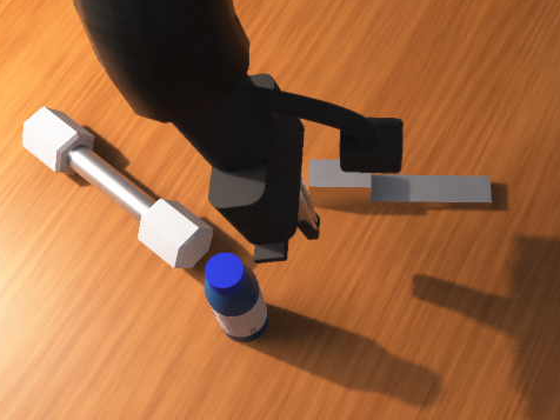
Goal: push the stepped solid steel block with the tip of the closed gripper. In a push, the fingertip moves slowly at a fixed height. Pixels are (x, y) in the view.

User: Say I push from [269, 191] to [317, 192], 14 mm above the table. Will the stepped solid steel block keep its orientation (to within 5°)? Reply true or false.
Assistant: true
